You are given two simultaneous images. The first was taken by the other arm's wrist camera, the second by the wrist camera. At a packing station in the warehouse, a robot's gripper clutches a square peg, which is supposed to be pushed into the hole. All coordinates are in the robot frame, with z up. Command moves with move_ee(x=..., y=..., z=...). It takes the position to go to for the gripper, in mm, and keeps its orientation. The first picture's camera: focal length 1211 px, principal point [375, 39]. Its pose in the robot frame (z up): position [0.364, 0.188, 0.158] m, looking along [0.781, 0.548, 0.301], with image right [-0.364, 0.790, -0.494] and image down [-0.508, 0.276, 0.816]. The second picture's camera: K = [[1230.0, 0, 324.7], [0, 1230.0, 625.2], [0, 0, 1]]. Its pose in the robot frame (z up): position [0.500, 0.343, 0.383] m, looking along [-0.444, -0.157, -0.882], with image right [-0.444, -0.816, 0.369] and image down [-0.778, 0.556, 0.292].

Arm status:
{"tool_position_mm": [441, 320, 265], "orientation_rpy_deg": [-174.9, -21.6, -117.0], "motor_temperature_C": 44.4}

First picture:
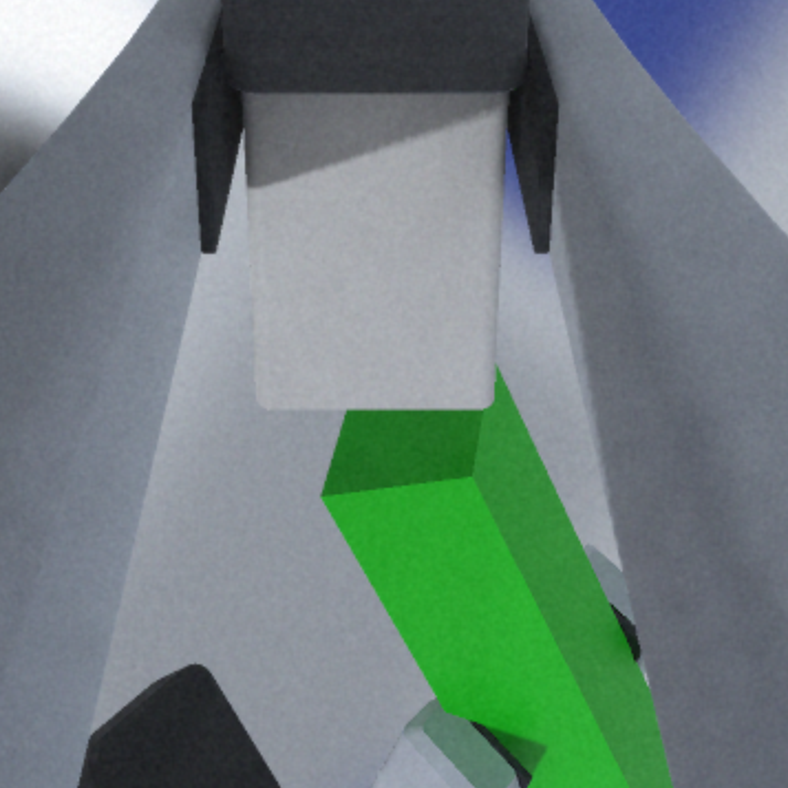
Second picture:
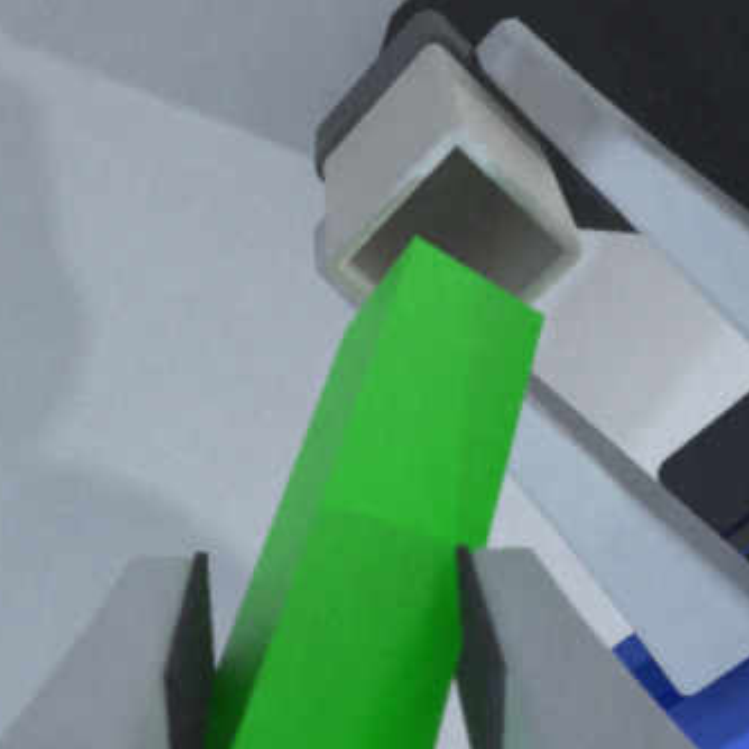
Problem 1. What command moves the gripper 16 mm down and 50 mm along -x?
move_ee(x=391, y=320, z=249)
